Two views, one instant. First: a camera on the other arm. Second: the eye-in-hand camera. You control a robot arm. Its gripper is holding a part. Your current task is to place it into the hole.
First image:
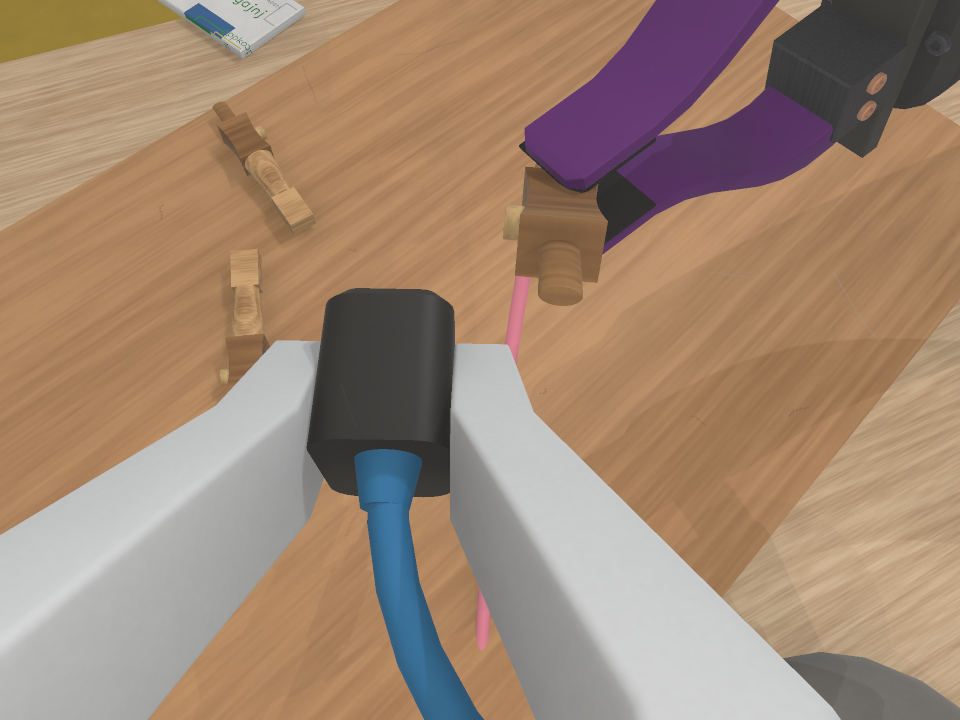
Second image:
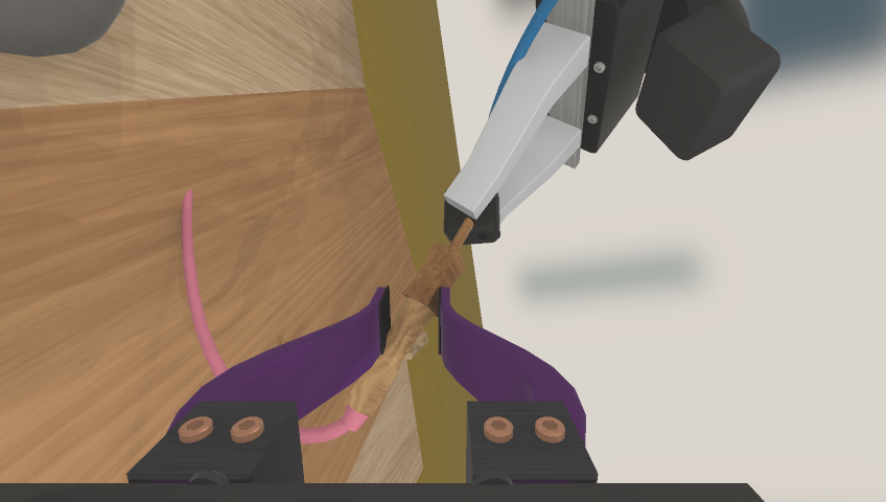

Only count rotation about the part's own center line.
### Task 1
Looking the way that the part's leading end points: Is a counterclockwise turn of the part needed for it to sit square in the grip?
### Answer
no

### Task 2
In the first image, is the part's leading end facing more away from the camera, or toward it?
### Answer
toward

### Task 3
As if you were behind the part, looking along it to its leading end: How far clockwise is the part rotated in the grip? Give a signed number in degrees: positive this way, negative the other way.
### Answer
-15.0
